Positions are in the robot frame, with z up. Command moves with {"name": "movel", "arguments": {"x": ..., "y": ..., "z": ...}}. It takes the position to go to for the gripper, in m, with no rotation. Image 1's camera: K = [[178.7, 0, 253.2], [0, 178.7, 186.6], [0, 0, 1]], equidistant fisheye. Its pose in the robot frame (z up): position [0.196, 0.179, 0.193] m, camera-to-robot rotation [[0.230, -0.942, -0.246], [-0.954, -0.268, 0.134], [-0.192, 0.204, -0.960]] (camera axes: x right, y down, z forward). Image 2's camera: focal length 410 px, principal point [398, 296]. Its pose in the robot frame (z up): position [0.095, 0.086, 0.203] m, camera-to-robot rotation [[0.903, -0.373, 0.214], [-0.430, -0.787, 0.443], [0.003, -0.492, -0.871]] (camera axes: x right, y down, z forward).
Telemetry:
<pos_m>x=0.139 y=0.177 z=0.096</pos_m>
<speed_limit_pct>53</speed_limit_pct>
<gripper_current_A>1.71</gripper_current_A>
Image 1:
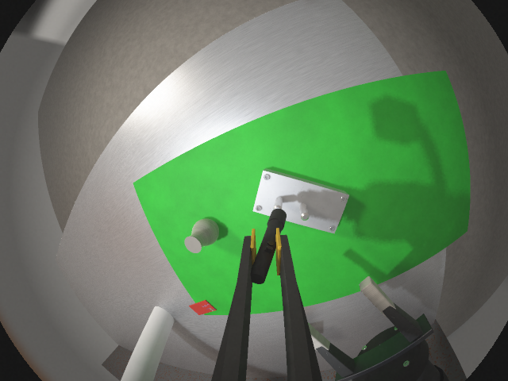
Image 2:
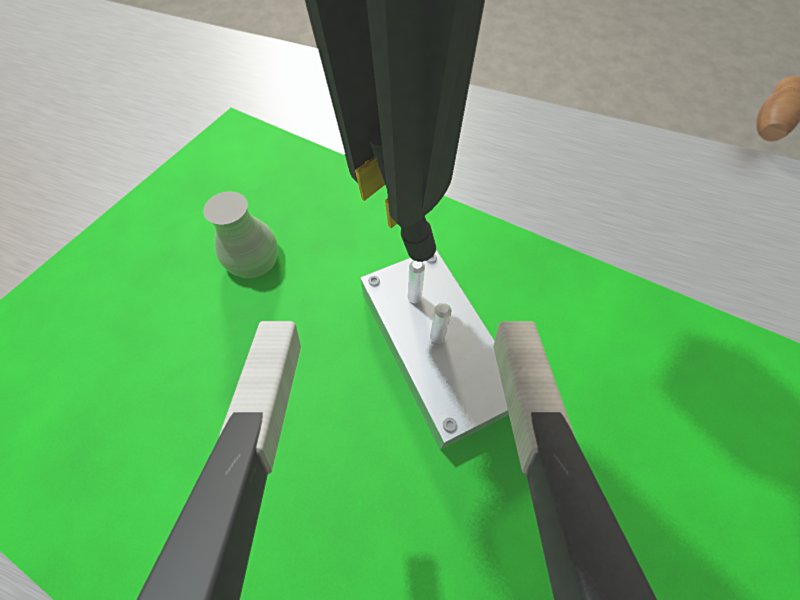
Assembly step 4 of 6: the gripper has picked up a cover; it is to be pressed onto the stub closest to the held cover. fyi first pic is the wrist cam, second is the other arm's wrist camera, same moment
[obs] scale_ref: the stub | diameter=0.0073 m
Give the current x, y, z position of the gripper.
x=0.139 y=0.177 z=0.096

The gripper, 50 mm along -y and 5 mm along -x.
{"name": "movel", "arguments": {"x": 0.134, "y": 0.127, "z": 0.096}}
